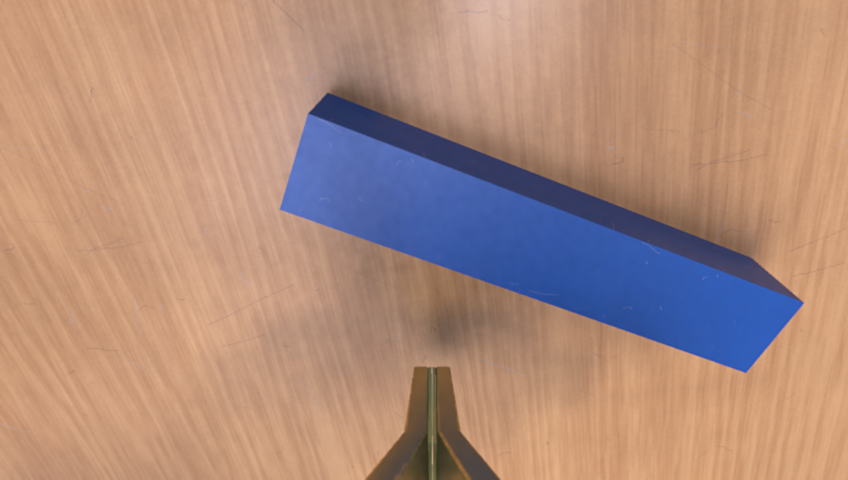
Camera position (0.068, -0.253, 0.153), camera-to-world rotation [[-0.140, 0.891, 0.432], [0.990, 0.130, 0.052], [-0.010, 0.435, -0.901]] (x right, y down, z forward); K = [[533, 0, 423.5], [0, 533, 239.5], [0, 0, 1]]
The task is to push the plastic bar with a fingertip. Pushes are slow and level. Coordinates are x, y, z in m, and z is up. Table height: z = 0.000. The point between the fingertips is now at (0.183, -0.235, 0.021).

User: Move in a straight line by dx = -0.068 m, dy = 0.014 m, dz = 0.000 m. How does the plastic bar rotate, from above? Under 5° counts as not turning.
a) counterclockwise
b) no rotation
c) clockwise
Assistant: c

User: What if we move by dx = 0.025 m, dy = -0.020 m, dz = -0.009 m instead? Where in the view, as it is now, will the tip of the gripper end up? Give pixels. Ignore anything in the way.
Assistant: (366, 421)

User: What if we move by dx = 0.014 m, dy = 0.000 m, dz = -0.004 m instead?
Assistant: (427, 413)

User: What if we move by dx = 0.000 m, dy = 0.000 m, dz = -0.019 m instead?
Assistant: (431, 353)

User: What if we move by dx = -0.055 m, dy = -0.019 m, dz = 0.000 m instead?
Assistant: (393, 227)
